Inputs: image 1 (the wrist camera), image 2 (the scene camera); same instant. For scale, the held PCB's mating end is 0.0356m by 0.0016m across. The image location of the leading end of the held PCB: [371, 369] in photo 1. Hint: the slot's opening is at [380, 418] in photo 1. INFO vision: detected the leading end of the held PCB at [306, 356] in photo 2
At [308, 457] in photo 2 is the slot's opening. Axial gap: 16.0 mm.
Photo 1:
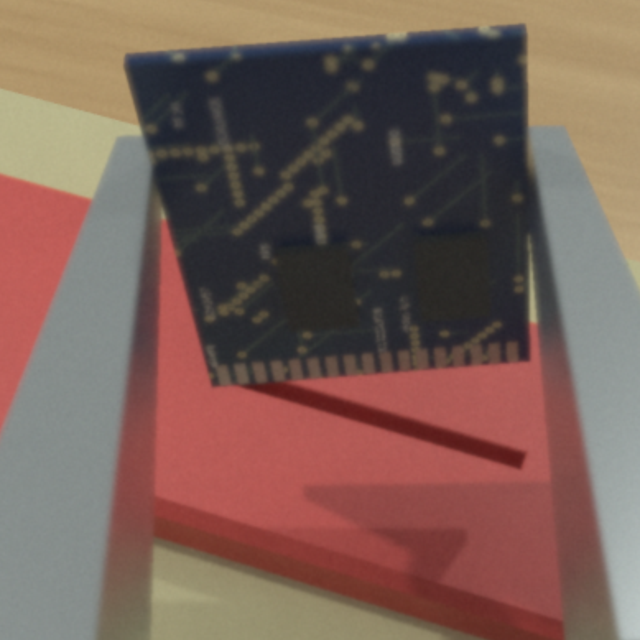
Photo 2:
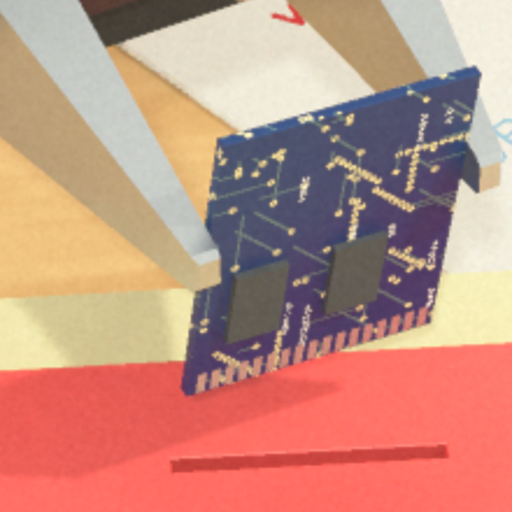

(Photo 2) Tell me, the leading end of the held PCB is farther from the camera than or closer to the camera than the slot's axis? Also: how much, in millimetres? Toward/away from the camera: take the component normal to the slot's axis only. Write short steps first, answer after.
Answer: Photo 2: lower end at [306, 356], slot at [308, 457]
Photo 1: lower end at [371, 369], slot at [380, 418]
Let g be the gap along the axis, d the offset away from photo 2's camera, and s the offset to the right in photo 2
s ≈ -0.4 mm
In photo 2 it looks 13.1 mm out along the axis: 0.66 g + 0.76 d = 13.1
In photo 1 it looks 5.5 mm out along the axis: 0.52 g - 0.78 d + 0.36 s = 5.5
Solving: g = 15.9 mm, d = 3.4 mm
Final answer: farther, 3.4 mm

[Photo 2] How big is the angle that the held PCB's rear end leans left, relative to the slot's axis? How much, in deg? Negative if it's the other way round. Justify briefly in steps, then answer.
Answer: Lower end at [306, 356]
30 mm back along its center line: [333, 202]
If it were straight, that would be at [308, 195]
The difference has a component of 25.3 px right
At about 8.02 px/mm, that's 25.3 / 8.02 = 3.2 mm
Its rear end leans asin(3.2 / 30) = 6° that way, so its lower end points left
Final answer: -6

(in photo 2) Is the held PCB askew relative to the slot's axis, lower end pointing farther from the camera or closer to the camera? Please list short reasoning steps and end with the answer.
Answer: If it were straight, the held PCB would be seen about 42° from end-on
It's seen about 41° from end-on
Its rear end leans 42 - 41 = 1° closer to the camera, so its lower end points farther from the camera
Final answer: farther

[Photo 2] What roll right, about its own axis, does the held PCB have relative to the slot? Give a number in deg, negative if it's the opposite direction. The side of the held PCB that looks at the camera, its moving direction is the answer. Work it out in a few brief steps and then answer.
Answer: Across its lower end, its midline runs from [183, 393] to [427, 320]
Matched to the slot, that would run from [170, 354] to [442, 358]
So it's rolled about 21° right
Final answer: 21
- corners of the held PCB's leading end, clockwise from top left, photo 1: [212, 376], [529, 351], [530, 362], [212, 388]
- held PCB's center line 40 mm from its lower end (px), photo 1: [335, 108]
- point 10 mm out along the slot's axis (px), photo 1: [380, 374]
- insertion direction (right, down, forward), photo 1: [-0.05, 0.61, 0.79]
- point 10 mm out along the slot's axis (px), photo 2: [309, 407]
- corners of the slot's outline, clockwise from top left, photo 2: [170, 458], [445, 443], [448, 457], [171, 472]
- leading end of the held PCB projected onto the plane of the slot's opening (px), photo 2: [305, 438]
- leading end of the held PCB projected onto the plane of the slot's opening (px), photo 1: [371, 442]
